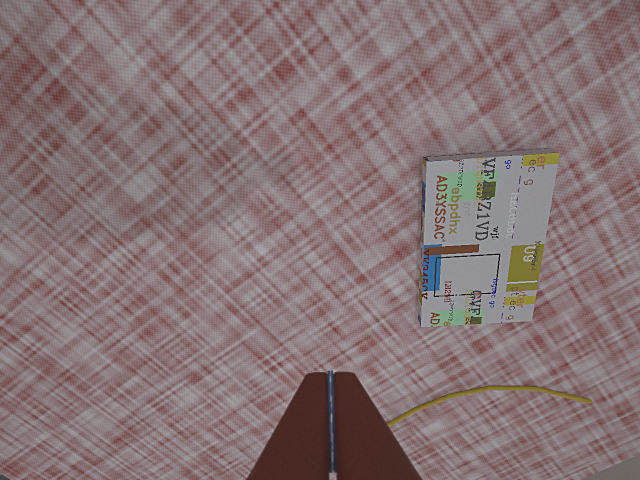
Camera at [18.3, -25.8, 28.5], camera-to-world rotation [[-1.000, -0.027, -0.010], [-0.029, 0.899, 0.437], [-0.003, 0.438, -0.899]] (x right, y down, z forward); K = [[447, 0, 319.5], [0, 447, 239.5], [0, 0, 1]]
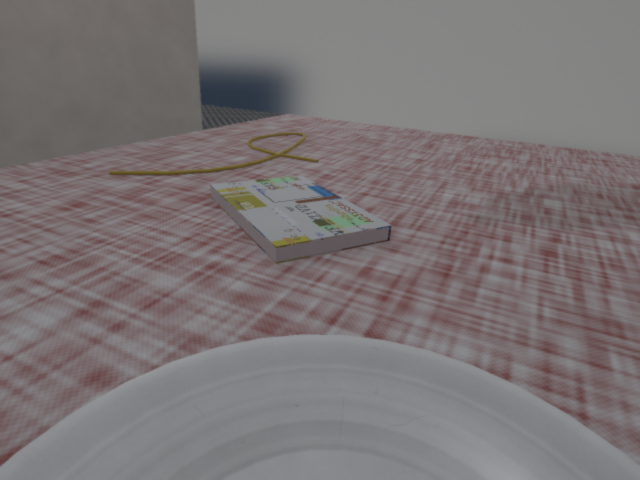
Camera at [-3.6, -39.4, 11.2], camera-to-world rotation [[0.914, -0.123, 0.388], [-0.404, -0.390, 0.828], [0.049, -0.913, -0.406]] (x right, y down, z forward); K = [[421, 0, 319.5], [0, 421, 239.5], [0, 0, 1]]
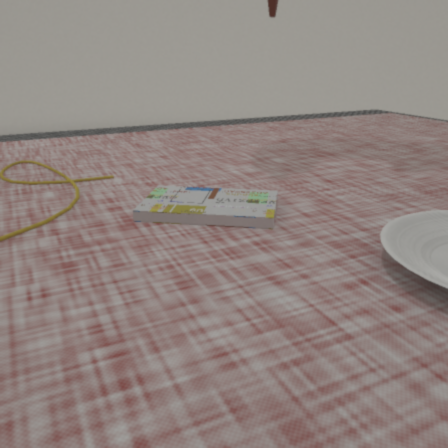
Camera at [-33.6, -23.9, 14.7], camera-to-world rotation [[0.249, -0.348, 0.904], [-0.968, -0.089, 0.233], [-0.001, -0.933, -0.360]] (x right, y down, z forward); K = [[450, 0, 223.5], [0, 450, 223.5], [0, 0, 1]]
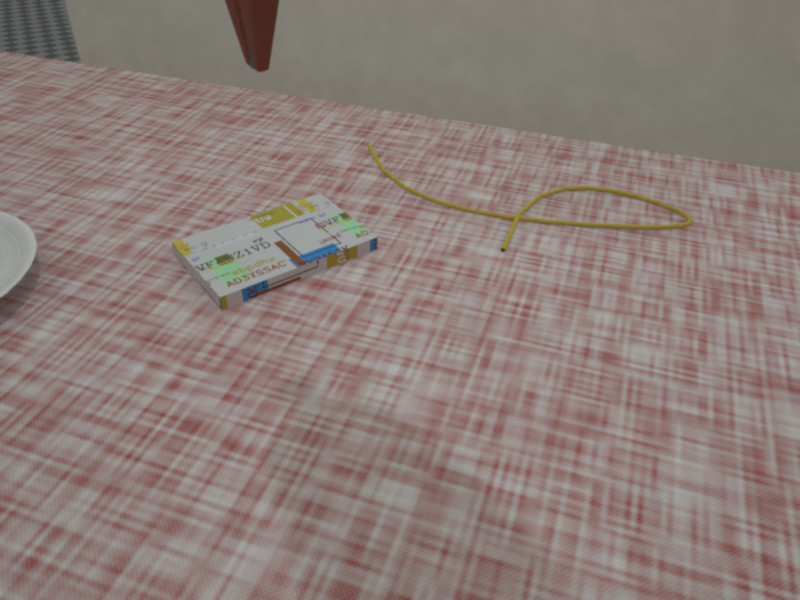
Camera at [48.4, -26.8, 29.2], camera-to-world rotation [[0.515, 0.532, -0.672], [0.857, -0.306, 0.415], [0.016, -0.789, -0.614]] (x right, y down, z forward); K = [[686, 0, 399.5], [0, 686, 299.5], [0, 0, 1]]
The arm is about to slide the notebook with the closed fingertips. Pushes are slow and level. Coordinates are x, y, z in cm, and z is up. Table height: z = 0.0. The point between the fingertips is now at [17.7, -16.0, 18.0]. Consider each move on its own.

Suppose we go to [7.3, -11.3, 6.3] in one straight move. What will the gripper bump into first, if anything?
Nothing

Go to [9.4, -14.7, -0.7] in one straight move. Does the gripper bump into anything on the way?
Yes.

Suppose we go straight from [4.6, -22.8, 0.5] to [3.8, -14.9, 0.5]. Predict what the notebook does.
It slides, and turns clockwise by about 15° (seen from above).

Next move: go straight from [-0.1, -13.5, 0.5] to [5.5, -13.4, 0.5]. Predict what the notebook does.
It slides, and turns counterclockwise by about 10° (seen from above).

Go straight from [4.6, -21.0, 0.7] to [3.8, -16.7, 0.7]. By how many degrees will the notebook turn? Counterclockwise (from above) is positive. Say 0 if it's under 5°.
-9

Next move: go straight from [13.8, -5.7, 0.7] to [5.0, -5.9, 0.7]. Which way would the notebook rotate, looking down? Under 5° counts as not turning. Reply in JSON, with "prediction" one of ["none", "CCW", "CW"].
{"prediction": "CCW"}

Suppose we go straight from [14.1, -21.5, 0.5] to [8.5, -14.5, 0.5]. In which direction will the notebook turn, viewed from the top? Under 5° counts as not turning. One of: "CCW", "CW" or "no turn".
no turn

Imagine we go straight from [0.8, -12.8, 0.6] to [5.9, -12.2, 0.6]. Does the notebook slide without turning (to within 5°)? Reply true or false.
true

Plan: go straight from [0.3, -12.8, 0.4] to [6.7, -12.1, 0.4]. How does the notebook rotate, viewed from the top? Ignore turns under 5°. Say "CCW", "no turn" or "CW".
no turn

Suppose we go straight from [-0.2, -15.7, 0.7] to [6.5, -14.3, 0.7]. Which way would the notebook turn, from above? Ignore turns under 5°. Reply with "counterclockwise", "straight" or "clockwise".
counterclockwise

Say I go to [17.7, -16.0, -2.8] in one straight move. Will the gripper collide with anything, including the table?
Yes.

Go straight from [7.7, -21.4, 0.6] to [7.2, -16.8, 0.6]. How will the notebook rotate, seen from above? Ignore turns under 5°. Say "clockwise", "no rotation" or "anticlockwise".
no rotation

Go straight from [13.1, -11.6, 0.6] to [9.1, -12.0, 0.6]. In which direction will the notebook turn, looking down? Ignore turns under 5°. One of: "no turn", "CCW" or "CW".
no turn

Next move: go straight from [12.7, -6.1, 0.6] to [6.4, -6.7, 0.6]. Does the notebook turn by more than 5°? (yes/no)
yes
